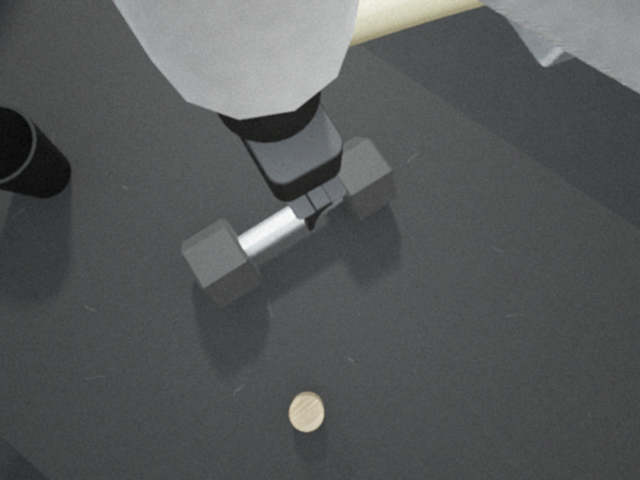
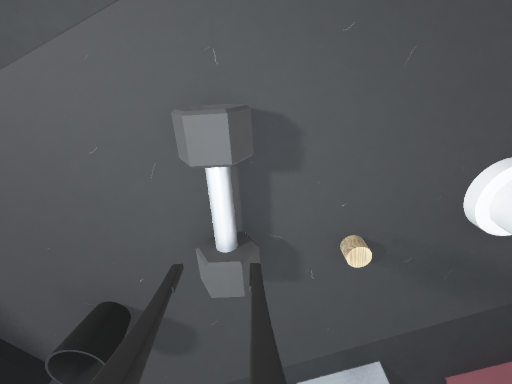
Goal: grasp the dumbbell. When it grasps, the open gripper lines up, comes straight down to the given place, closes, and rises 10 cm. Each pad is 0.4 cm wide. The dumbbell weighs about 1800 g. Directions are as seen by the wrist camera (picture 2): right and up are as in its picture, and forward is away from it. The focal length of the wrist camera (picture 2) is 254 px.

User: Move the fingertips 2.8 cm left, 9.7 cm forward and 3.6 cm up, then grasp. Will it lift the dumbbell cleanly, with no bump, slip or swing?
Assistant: No

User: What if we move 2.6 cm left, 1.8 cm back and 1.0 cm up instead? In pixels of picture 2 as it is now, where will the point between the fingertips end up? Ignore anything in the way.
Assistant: [168, 258]

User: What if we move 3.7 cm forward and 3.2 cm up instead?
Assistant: [223, 213]
